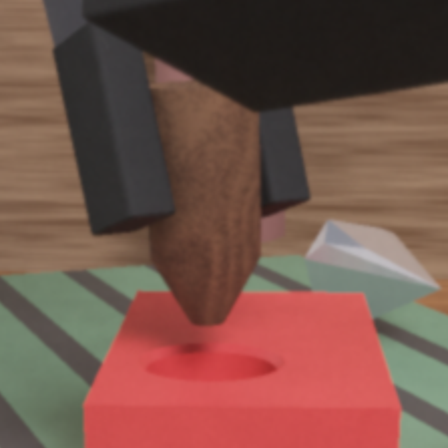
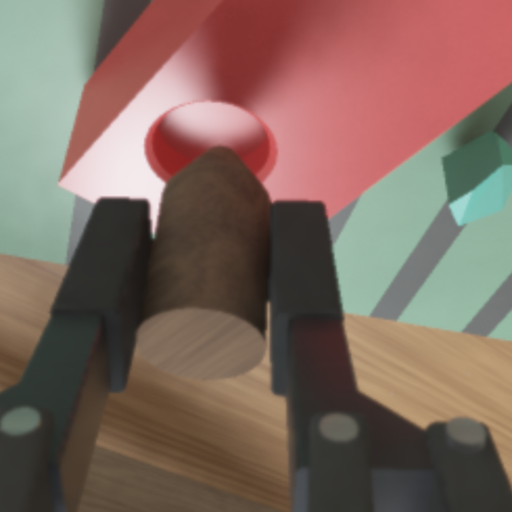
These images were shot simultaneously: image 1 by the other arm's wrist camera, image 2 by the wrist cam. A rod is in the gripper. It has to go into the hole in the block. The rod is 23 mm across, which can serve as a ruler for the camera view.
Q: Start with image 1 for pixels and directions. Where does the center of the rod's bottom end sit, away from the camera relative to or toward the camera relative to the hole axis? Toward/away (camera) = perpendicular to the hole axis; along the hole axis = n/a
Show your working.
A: Image 1: leading end at [207, 322], hole at [211, 361]
Image 2: leading end at [221, 157], hole at [210, 152]
Let g be the gap along the axis, d the offset away from image 1's camera, and s the offset to the right in image 1
s ≈ -0.7 mm
In image 1 it looks 8.2 mm out along the axis: 0.97 g + 0.26 d = 8.2
In image 2 it looks 1.0 mm out along the axis: 0.69 g - 0.62 d + 0.37 s = 1.0
Solving: g = 6.9 mm, d = 5.7 mm
Answer: Away
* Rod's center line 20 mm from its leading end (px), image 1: [204, 226]
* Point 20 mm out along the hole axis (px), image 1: [210, 265]
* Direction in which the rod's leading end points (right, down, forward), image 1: [0.02, 0.93, 0.37]
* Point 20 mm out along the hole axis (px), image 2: [205, 217]
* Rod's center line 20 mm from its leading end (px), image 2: [213, 227]
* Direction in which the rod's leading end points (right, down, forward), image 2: [0.05, -0.73, 0.69]
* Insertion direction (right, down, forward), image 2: [0.02, -0.73, 0.69]
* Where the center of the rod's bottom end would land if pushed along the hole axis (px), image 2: [222, 136]
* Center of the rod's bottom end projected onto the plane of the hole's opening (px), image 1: [207, 354]
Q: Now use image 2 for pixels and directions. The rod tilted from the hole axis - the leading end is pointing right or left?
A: Right
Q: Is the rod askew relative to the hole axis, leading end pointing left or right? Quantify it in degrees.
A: 2 degrees right
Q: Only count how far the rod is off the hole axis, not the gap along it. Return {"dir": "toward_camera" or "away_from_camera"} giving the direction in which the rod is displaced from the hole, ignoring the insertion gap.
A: {"dir": "toward_camera"}
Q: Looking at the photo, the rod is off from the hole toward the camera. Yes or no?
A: Yes
